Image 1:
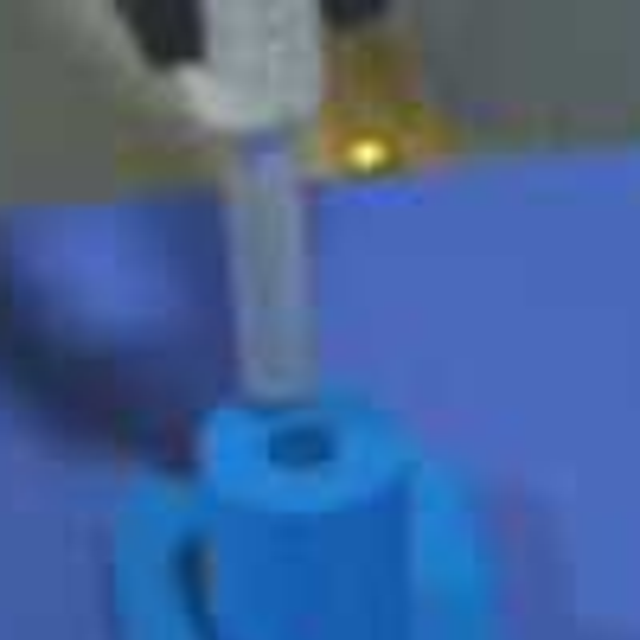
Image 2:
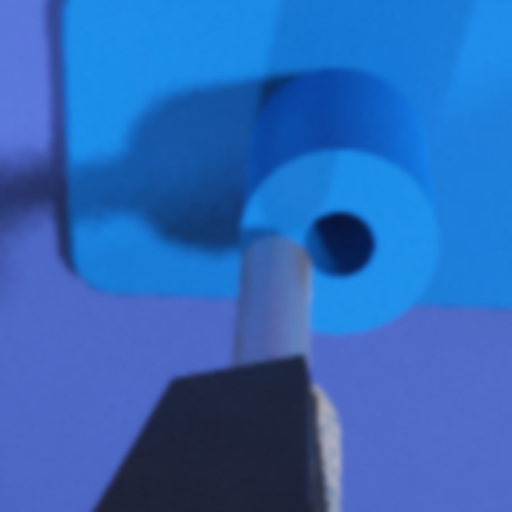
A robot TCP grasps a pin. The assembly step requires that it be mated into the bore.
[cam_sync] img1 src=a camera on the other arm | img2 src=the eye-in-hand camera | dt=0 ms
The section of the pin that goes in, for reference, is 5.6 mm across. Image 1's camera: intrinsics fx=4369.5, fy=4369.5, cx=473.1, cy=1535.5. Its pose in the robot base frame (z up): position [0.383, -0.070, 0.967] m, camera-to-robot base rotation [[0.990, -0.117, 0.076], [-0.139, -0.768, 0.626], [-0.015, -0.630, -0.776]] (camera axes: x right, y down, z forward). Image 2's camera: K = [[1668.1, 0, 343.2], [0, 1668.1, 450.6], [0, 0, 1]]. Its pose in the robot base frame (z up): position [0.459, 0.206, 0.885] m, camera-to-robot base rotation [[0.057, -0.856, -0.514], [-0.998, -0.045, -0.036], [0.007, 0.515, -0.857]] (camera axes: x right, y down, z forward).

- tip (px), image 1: (279, 388)
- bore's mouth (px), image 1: (302, 446)
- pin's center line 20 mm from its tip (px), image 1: (261, 160)
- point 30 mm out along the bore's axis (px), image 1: (283, 96)
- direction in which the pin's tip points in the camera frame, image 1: [0.03, 0.63, 0.78]
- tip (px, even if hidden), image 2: (276, 264)
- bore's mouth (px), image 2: (339, 244)
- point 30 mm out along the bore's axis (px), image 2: (342, 435)
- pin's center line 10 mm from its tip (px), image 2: (272, 322)
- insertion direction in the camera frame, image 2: [-0.01, -0.51, 0.86]
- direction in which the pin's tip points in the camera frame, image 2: [-0.01, -0.53, 0.85]
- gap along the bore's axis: 1.8 mm
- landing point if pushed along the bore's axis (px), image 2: (276, 255)
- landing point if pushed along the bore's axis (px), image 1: (280, 408)

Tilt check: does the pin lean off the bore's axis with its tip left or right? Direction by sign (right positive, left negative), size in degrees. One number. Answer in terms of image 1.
1

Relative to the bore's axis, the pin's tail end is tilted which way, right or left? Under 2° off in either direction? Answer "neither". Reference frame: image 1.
neither

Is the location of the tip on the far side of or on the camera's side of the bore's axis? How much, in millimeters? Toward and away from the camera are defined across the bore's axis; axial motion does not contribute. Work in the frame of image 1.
4.9 mm to the far side

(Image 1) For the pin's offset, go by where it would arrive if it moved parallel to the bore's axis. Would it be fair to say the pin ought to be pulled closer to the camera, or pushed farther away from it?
pulled
